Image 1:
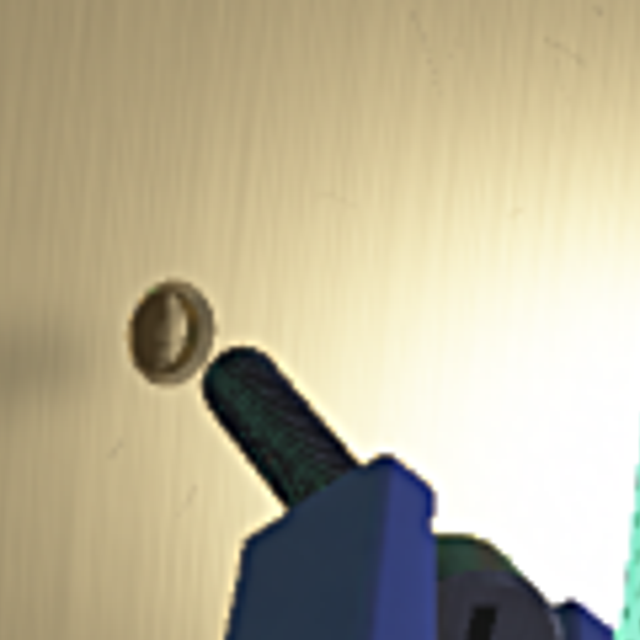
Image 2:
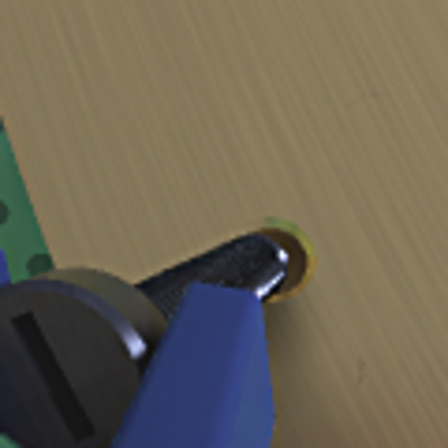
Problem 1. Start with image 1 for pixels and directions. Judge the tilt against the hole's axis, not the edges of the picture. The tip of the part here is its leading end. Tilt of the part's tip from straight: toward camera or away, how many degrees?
Away, 16°

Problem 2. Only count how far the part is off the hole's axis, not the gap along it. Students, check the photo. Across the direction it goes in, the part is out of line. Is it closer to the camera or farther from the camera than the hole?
Closer

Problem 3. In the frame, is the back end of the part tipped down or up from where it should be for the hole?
down

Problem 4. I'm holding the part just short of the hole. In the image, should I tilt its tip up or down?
Down

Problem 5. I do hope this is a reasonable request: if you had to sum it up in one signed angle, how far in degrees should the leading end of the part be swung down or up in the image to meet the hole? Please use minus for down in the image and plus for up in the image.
-16°

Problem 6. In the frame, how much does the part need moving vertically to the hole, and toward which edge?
3 mm, toward the top edge
